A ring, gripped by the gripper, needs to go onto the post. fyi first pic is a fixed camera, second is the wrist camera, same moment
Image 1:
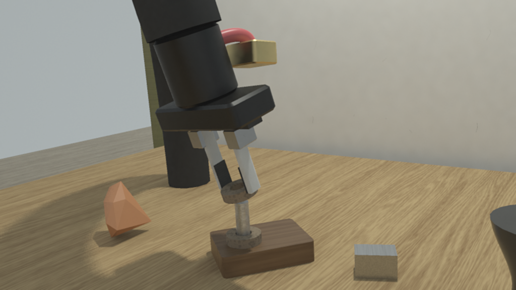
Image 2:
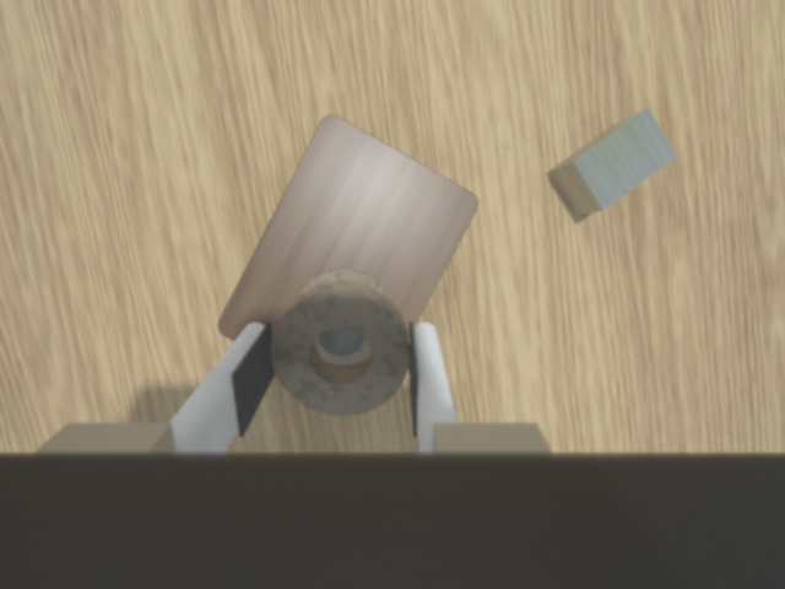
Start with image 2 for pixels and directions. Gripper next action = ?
Swing the ring's rear end 5° right and 14° up in the image, pivoting on its leading end. Move the ring 0.0010 m up in the image. Then push it straight on.
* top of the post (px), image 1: (241, 201)
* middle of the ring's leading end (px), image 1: (240, 194)
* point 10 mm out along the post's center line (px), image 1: (240, 192)
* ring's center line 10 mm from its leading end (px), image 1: (237, 186)
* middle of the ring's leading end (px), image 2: (344, 341)
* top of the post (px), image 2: (341, 333)
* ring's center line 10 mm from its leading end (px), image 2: (340, 356)
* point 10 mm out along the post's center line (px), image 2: (340, 339)
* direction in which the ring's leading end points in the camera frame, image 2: [0.00, -0.33, 0.95]
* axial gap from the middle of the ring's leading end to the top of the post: 0.0081 m
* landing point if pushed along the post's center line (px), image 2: (344, 336)
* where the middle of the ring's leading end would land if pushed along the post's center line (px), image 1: (241, 202)
